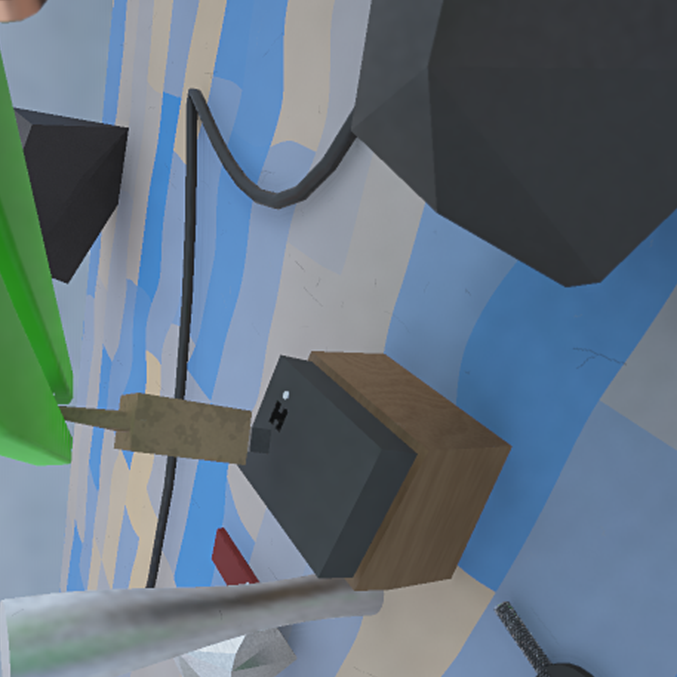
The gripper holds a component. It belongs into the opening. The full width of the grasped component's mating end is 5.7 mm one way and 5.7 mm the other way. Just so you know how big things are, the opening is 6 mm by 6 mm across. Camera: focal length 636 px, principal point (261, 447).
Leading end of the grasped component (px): (264, 441)
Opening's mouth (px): (278, 416)
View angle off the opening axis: 57°
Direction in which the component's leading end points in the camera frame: [0.89, 0.12, 0.43]
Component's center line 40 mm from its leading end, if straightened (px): (102, 421)
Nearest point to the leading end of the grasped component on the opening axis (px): (258, 413)
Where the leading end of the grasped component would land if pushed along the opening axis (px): (285, 444)
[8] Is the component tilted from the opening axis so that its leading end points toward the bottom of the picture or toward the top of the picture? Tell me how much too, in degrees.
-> Down, 1°
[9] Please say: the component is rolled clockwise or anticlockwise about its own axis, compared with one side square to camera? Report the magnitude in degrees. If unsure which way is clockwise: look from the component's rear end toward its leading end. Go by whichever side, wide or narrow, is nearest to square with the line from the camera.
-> Can't tell exactly from this view: somewhere between 18° clockwise and 11° anticlockwise. A closer look or another angle would help.
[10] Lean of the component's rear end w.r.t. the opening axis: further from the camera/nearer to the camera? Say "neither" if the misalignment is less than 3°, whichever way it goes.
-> Further
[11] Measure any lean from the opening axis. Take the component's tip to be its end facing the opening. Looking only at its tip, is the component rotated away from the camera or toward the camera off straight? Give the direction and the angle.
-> Toward the camera, 7°
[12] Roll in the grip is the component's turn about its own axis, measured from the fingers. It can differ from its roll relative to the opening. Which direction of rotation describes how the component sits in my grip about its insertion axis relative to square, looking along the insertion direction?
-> Clockwise
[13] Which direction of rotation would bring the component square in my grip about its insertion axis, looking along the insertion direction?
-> Counterclockwise
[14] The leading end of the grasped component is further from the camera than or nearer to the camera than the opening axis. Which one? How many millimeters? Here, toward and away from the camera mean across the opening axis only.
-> Nearer, 4.7 mm
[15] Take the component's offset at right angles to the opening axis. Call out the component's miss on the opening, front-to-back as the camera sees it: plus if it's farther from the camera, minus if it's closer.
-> -4.7 mm
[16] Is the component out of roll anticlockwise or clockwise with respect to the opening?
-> Anticlockwise
